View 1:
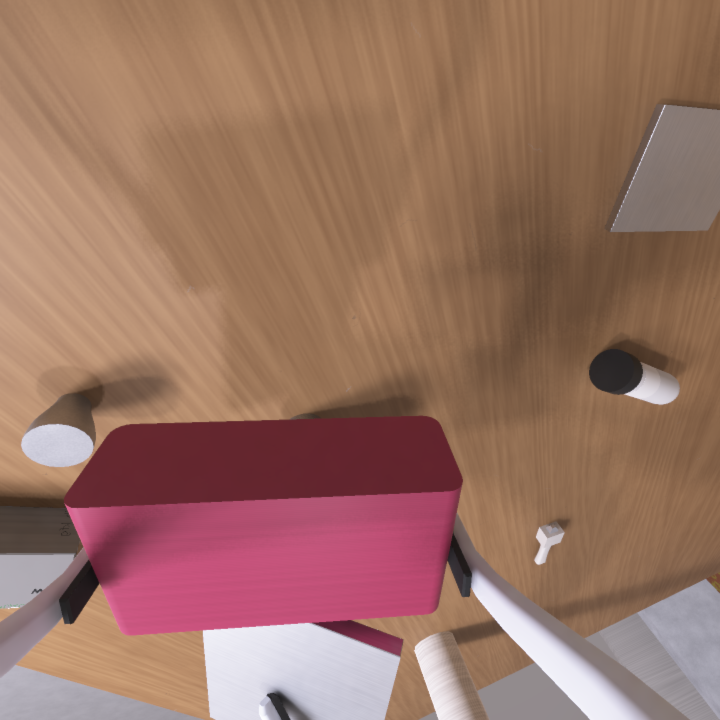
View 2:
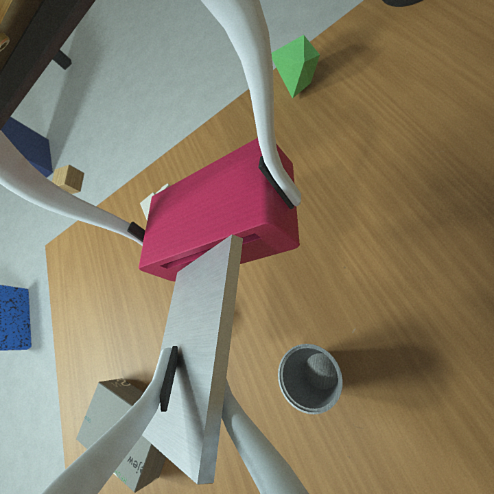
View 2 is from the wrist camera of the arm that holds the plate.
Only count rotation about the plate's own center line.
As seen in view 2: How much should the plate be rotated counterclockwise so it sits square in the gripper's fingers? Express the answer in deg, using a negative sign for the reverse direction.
28
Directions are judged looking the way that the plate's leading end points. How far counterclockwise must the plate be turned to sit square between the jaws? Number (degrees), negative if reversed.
28
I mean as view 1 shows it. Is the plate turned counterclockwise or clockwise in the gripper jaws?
Counterclockwise
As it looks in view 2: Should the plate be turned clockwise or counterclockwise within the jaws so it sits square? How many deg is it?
Counterclockwise, 28 deg
